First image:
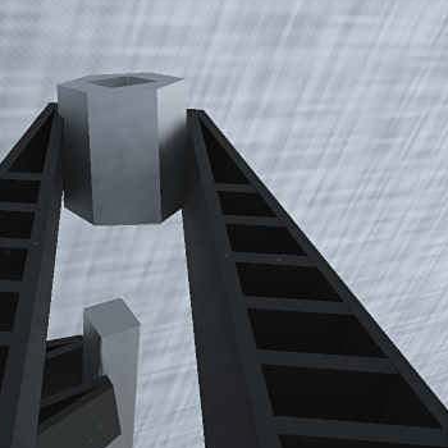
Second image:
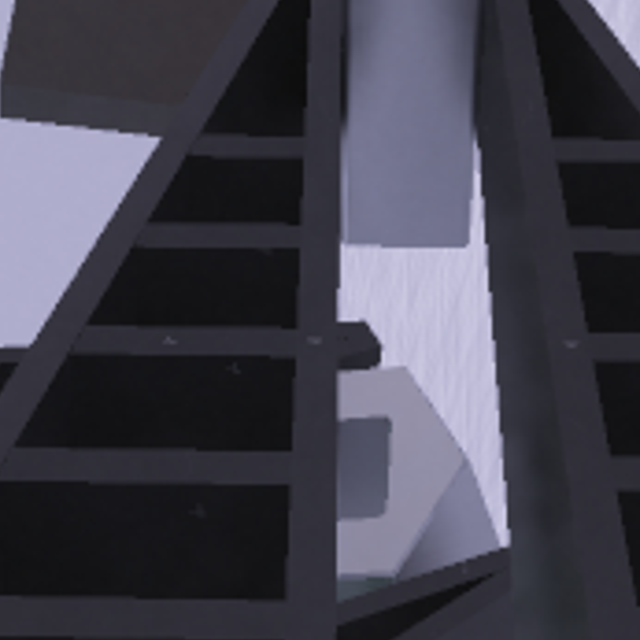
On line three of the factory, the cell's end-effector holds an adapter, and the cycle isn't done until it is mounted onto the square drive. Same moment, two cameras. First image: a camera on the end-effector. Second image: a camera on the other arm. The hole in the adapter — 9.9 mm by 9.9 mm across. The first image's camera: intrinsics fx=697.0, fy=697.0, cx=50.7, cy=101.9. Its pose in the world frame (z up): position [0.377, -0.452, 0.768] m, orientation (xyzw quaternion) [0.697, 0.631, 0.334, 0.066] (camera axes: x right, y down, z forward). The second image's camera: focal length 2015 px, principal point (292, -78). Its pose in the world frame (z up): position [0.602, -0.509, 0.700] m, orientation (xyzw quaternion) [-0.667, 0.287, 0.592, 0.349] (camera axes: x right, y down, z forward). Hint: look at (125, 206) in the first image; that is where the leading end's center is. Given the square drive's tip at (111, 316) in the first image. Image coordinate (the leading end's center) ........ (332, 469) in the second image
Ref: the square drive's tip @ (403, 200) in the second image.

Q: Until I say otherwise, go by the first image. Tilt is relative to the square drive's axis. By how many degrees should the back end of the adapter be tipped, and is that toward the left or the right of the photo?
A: 5°, toward the right.
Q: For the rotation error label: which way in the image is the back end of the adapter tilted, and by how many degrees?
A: Left, 5°
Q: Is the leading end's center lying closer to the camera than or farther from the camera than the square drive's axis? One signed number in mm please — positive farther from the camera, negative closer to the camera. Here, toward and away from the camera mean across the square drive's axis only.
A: -4.9
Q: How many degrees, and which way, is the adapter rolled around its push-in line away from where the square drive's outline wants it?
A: 4° counterclockwise.
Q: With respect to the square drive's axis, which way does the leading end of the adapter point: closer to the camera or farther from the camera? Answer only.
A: closer
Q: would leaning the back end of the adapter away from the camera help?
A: no
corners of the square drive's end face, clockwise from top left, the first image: (82, 308), (121, 297), (141, 325), (101, 338)
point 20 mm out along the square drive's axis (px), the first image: (114, 240)
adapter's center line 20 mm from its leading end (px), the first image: (121, 102)
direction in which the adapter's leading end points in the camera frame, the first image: [0.06, 0.98, 0.18]
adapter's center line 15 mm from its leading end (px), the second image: (374, 564)
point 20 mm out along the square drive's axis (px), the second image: (397, 374)
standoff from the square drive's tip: 31.6 mm
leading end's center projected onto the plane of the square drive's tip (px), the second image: (333, 205)
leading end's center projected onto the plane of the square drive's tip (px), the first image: (120, 334)
